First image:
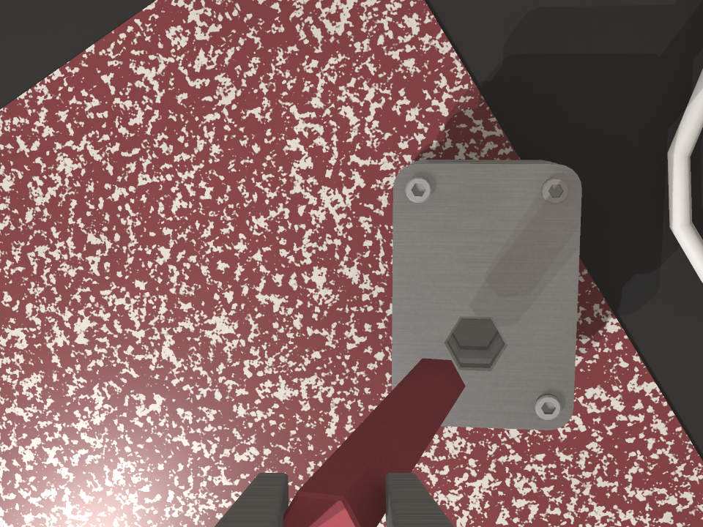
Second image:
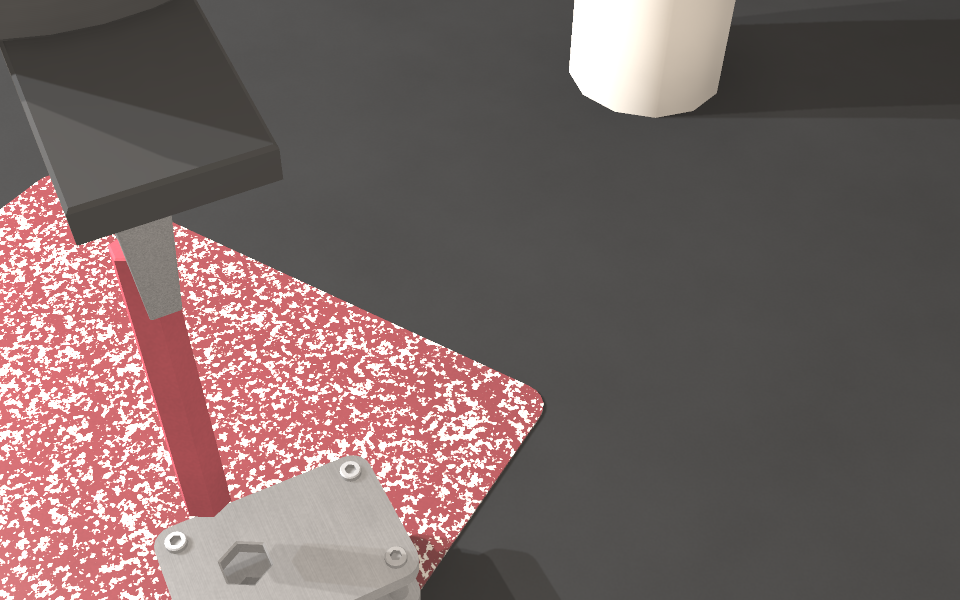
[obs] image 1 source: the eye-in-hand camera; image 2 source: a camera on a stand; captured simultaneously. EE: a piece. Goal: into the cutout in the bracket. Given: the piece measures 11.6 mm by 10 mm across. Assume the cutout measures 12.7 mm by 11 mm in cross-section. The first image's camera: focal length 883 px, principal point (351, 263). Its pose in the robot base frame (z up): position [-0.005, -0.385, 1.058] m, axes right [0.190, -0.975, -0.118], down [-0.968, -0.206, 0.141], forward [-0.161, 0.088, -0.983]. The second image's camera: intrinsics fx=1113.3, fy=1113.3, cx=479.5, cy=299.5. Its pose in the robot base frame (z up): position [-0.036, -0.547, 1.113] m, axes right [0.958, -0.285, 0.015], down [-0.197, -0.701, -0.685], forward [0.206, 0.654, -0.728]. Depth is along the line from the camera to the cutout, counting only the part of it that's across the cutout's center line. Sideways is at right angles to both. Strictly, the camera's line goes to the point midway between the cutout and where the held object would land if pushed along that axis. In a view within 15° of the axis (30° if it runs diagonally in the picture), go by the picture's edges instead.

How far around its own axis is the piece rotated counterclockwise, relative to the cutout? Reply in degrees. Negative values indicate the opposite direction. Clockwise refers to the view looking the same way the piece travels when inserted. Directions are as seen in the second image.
0
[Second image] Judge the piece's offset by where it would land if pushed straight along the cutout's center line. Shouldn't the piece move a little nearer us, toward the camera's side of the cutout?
Yes
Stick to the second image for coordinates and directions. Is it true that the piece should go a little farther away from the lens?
No
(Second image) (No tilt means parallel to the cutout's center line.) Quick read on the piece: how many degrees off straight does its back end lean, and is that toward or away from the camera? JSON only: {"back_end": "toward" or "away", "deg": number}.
{"back_end": "away", "deg": 9}
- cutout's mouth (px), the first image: (475, 343)
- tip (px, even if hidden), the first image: (436, 383)
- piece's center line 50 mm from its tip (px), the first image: (372, 467)
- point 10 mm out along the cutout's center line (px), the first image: (476, 354)
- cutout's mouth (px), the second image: (245, 562)
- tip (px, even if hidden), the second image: (207, 501)
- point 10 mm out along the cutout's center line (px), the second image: (239, 541)
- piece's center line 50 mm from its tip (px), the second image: (162, 338)
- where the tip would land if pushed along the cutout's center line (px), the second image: (219, 543)
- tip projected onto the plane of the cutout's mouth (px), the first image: (438, 359)
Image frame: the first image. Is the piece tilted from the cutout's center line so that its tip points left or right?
right
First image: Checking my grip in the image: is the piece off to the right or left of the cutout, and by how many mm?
Left, 8 mm
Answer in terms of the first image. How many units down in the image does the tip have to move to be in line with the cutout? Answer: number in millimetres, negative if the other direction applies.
-4
